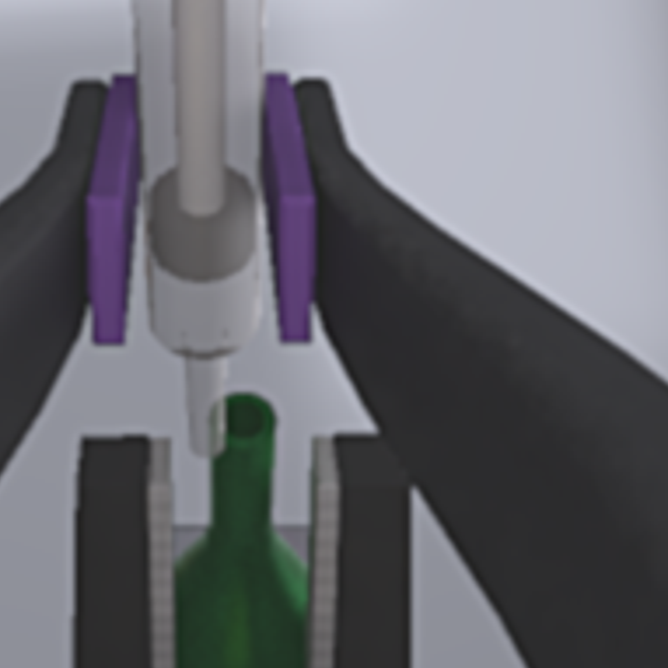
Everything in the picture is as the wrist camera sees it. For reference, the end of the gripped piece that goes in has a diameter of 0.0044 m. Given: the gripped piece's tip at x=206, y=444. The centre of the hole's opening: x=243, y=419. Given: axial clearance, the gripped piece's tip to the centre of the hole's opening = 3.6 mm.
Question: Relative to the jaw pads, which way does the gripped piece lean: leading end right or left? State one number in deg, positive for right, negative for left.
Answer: 0
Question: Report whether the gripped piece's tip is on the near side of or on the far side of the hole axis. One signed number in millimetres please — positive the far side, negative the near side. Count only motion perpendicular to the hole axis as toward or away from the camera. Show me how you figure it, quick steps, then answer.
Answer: Leading end at x=206, y=444, hole at x=243, y=419
Gap along the axis ≈ 3.6 mm
Pushed straight in, it lands at x=206, y=464
Its miss has a component of 45.3 px to the near side
Scale that way ≈ 7.53 px/mm
Offset = 45.3 / 7.53 = 6.0 mm
Answer: -6.0
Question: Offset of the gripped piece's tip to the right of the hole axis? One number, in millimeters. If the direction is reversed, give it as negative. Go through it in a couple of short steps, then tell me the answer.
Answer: Leading end at x=206, y=444, hole at x=243, y=419
Gap along the axis ≈ 3.6 mm
Pushed straight in, it lands at x=206, y=464
Its miss has a component of 36.4 px left
Scale that way ≈ 8.93 px/mm
Offset = 36.4 / 8.93 = 4.1 mm
Answer: -4.1
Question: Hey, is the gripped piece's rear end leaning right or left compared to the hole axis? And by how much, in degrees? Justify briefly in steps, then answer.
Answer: Leading end at x=206, y=444
50 mm back along its center line: x=200, y=98
If it were straight, that would be at x=204, y=98
The difference has a component of 4.5 px left
At about 11.42 px/mm, that's 4.5 / 11.42 = 0.4 mm
Its rear end leans asin(0.4 / 50) = 0° that way
Answer: 0°
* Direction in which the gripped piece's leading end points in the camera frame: [0.01, 0.78, 0.62]
